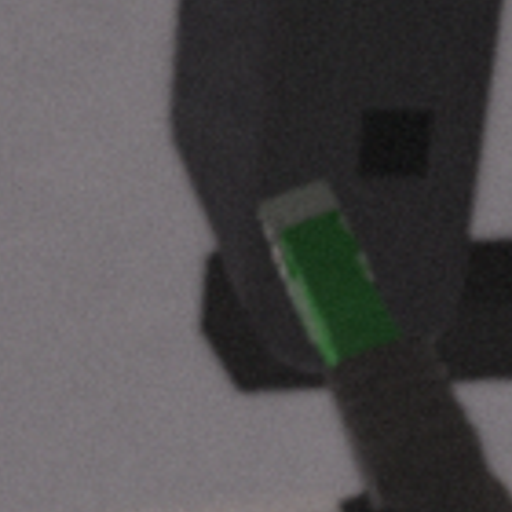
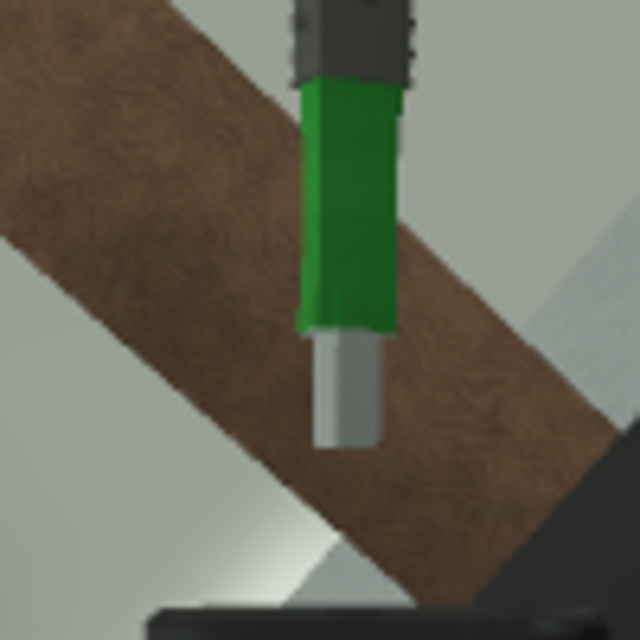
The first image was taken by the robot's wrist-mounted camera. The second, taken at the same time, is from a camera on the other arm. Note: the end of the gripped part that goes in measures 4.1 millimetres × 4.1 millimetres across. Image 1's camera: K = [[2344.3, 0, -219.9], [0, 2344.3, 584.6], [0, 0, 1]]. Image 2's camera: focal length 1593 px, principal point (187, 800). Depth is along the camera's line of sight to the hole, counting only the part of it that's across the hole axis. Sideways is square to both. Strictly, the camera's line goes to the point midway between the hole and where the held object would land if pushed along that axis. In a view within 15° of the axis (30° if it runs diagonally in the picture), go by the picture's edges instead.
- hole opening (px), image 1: (394, 143)
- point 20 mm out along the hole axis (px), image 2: (359, 359)
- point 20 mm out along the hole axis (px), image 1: (472, 258)
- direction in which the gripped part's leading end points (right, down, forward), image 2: [0.00, 0.98, 0.17]
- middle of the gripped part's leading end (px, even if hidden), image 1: (299, 219)
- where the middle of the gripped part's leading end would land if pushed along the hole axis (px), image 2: (343, 605)
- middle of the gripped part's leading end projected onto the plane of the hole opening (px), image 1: (260, 145)
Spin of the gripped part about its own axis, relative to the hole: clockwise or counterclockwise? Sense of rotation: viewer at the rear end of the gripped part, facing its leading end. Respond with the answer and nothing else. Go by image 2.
counterclockwise
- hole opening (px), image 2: (354, 612)
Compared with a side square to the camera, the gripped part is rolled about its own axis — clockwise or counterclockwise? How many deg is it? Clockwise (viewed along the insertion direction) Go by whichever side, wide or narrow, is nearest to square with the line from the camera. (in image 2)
Hard to tell from this view: somewhere between 16° clockwise and 45° counterclockwise. I'd look again from closer, or from another side.
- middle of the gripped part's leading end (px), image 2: (346, 447)
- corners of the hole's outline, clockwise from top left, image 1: (363, 109), (434, 109), (425, 176), (355, 177)
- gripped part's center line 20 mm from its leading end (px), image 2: (350, 201)
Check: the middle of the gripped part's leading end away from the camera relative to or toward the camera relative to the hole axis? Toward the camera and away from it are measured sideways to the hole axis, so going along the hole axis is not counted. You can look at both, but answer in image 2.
away
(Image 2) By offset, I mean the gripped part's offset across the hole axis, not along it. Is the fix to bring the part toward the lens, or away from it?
Toward the lens, 9 mm.
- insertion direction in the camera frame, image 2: [0.00, 0.98, 0.19]
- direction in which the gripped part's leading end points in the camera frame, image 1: [0.02, -0.50, 0.87]
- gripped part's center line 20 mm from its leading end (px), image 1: (364, 355)
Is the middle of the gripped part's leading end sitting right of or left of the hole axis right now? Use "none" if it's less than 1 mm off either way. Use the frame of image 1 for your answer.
left
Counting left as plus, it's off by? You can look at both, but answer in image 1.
7 mm
